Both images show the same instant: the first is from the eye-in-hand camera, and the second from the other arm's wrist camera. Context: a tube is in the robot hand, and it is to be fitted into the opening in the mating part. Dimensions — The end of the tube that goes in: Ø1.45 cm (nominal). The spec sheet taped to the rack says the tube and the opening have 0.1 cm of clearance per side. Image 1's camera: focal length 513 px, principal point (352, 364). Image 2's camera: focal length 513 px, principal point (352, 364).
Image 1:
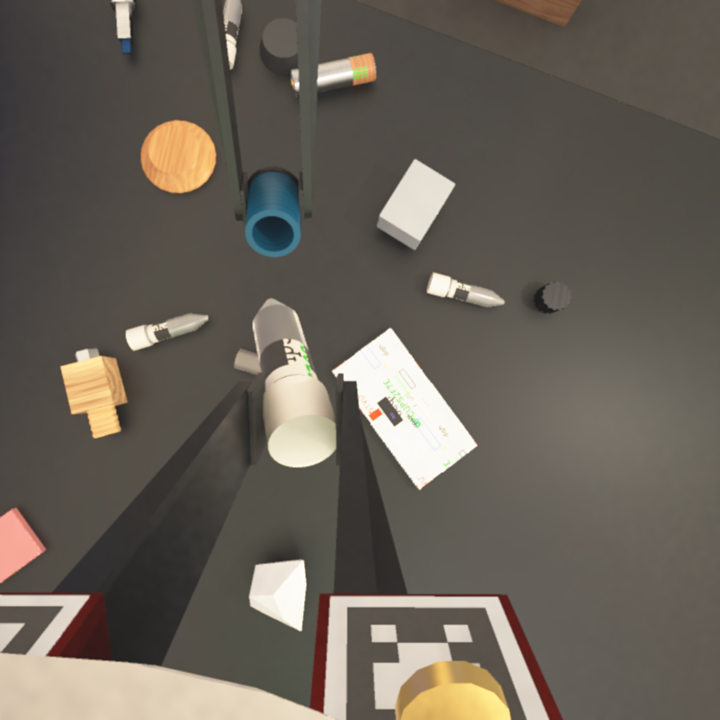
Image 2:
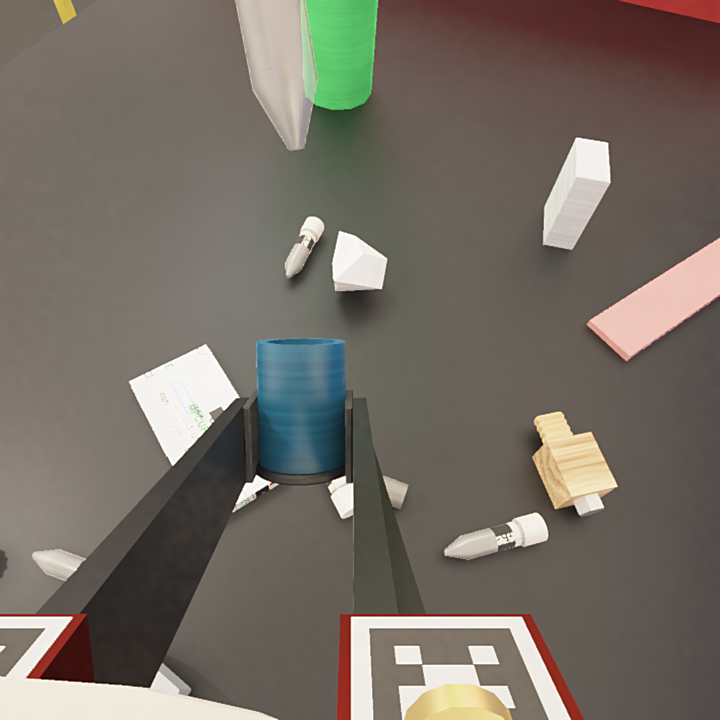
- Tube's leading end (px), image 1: (270, 303)
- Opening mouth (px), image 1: (273, 234)
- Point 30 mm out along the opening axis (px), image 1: (271, 282)
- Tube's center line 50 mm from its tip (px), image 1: (294, 401)
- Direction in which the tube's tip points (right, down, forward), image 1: [-0.24, -0.60, 0.76]
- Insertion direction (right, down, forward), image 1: [-0.09, -0.74, 0.67]
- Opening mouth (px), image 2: (301, 341)
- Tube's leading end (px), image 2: (296, 148)
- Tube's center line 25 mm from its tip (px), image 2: (274, 23)
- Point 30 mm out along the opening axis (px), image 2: (299, 214)
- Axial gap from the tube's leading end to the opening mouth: 44.1 mm
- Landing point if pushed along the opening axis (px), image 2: (299, 342)
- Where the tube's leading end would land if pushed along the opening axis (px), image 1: (273, 229)

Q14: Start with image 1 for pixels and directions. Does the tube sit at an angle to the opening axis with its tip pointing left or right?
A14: Left

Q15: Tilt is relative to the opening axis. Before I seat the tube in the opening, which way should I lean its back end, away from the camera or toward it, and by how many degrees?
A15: Away from the camera, by 10 degrees.

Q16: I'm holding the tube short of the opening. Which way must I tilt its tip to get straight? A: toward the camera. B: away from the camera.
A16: A

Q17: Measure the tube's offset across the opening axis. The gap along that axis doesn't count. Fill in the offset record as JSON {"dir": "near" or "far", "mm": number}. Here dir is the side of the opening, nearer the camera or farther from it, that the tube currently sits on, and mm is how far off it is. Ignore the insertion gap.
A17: {"dir": "near", "mm": 2.4}

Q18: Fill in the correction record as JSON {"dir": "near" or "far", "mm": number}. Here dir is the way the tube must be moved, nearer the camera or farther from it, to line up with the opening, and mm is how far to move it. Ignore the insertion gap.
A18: {"dir": "far", "mm": 2.4}

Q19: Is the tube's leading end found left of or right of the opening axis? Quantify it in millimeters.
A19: 0.0 mm
